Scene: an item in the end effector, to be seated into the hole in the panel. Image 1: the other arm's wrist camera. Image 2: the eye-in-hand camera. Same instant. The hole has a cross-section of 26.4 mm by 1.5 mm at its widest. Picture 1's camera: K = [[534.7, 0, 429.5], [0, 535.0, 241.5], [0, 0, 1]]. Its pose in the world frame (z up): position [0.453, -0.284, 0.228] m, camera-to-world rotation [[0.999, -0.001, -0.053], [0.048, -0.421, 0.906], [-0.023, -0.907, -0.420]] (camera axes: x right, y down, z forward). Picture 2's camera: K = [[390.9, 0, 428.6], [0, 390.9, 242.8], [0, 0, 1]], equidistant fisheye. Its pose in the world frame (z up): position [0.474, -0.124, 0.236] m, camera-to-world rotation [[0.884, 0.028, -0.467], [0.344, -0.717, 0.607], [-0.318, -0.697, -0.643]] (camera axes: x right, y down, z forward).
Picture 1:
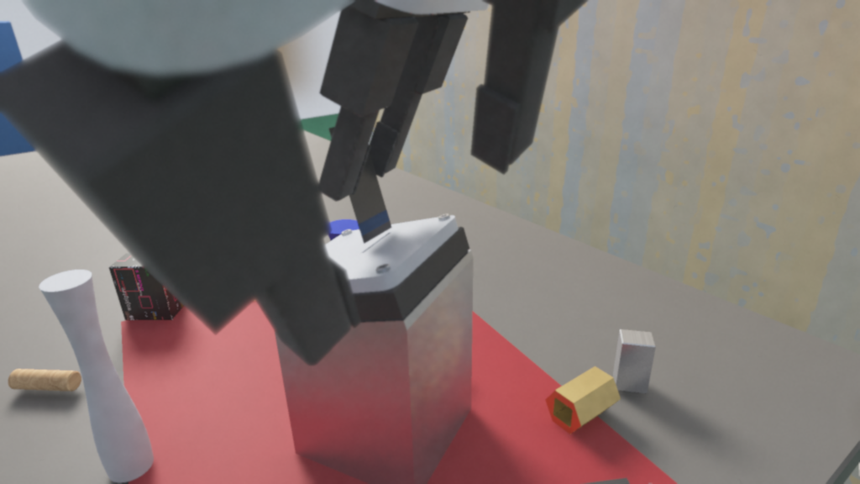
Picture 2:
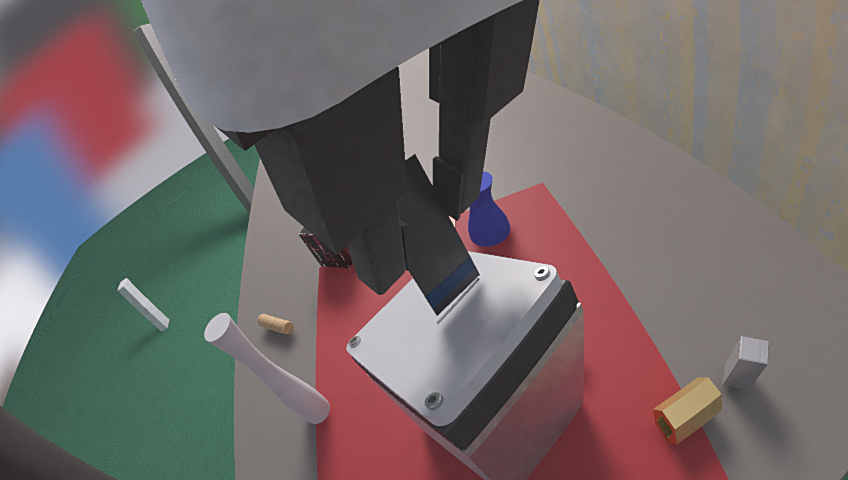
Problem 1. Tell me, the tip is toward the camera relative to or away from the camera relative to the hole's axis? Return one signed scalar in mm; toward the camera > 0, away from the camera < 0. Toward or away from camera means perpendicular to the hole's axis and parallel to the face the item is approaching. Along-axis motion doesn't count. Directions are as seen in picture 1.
0.4
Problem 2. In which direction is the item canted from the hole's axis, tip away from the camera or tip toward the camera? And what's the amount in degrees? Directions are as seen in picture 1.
3.1 degrees toward
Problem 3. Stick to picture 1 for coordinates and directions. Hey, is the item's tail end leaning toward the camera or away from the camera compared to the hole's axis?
away
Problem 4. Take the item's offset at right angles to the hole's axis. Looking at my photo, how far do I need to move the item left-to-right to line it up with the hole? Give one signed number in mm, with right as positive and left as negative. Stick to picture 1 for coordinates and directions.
-1.9 mm
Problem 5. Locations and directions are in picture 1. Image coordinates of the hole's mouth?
(376, 242)
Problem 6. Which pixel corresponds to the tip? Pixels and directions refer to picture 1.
(378, 235)
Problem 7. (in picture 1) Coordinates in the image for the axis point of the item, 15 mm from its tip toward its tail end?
(369, 206)
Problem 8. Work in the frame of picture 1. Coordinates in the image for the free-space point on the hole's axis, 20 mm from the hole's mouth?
(363, 204)
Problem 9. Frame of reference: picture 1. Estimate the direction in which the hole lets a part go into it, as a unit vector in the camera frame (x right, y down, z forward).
[0.29, 0.92, 0.28]
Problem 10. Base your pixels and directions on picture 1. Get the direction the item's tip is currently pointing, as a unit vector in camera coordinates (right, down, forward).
[0.26, 0.94, 0.22]
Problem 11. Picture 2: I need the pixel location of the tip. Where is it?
(459, 294)
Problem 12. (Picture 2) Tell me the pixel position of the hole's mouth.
(458, 300)
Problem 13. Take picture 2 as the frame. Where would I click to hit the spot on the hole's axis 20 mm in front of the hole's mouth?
(433, 264)
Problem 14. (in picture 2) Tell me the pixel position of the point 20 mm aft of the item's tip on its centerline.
(436, 255)
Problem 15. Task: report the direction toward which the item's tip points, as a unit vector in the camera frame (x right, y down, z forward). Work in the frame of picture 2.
[0.46, 0.80, 0.39]
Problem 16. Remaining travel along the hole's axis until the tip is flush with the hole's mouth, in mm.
3.1 mm
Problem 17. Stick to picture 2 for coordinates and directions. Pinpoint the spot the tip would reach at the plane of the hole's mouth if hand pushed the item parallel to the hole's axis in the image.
(462, 299)
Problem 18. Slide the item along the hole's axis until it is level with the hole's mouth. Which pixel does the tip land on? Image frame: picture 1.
(380, 241)
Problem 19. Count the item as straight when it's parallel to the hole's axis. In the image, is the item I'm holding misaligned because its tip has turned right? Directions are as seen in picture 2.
No
